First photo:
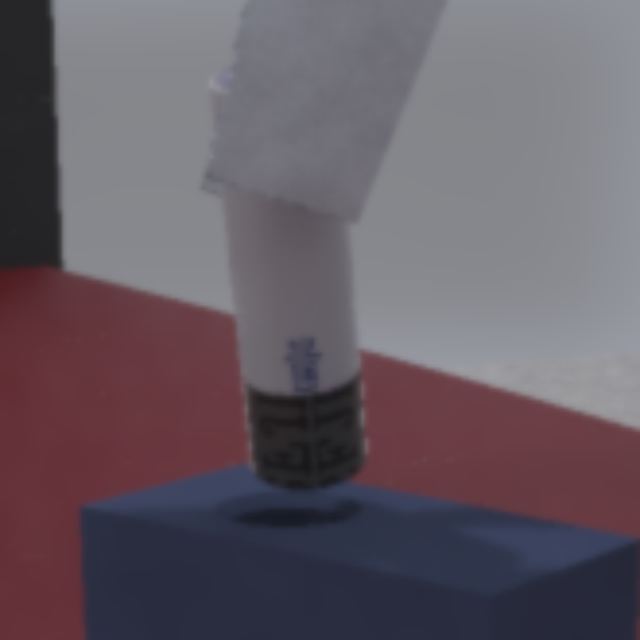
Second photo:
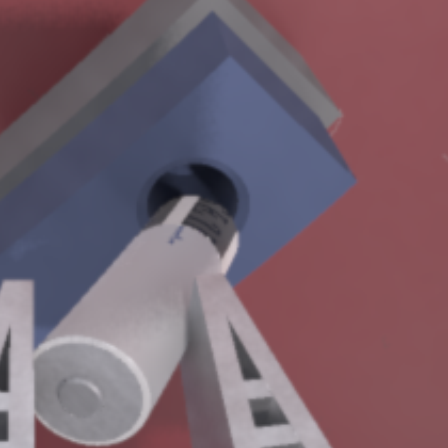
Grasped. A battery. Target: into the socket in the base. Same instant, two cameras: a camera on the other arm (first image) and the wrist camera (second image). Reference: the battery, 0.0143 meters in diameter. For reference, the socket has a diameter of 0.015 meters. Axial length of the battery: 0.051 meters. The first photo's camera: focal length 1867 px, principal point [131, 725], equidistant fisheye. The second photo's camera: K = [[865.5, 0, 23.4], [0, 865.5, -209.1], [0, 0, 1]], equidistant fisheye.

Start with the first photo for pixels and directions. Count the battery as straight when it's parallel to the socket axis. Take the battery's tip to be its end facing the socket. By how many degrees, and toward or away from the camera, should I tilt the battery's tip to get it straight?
16 degrees, toward the camera.

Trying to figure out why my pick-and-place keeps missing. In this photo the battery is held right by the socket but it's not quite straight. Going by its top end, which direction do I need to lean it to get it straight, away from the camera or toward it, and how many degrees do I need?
Away from the camera, 16°

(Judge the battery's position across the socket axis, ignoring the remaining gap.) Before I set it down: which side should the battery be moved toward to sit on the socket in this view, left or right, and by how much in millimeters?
Left, 2.5 millimeters

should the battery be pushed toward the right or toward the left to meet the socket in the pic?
toward the left

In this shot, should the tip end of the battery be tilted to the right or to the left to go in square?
It should be tilted to the left.

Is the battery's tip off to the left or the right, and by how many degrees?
The right, 4°

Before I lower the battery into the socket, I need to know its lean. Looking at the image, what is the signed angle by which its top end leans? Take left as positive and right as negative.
4°
